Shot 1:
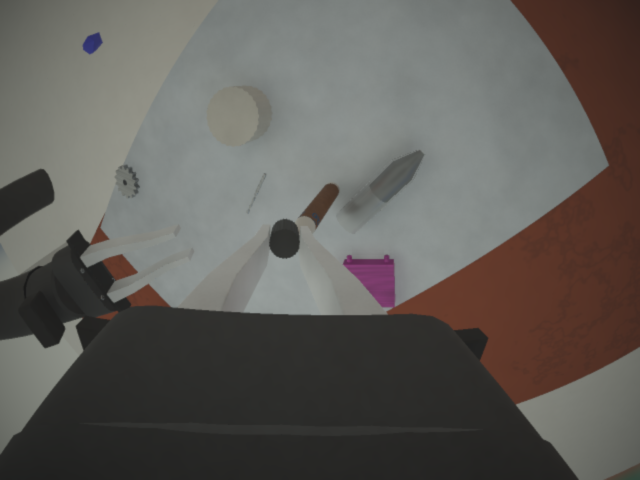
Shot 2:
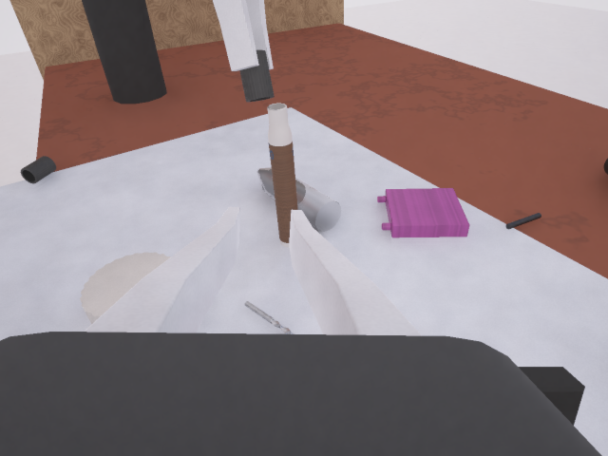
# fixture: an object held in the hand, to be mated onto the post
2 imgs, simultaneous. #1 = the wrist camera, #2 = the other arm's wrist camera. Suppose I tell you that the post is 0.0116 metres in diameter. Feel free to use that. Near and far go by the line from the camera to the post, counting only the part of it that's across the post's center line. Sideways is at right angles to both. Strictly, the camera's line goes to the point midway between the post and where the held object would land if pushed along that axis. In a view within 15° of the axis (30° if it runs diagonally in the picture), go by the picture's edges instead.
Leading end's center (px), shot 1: (285, 231)
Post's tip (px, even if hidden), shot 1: (294, 240)
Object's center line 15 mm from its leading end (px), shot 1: (284, 238)
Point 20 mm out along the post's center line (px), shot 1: (282, 257)
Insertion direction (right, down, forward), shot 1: [0.27, -0.46, 0.84]
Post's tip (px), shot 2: (277, 106)
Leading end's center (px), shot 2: (260, 99)
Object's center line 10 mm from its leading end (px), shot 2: (256, 81)
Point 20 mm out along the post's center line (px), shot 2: (273, 71)
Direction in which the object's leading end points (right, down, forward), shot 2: [0.18, 0.96, 0.22]
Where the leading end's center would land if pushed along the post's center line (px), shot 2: (261, 108)
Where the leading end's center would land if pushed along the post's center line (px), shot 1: (288, 228)
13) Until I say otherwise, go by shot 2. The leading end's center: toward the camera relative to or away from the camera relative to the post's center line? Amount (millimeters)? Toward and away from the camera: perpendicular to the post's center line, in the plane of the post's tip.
Toward, 1.0 mm
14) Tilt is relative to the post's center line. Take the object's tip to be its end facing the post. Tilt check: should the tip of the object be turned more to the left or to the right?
left
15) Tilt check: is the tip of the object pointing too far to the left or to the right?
right
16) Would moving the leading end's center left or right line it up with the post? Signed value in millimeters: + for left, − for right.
-9.3
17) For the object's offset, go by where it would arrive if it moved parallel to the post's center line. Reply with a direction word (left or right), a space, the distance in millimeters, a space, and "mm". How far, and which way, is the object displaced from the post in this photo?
left 9.3 mm
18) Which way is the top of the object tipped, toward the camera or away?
away
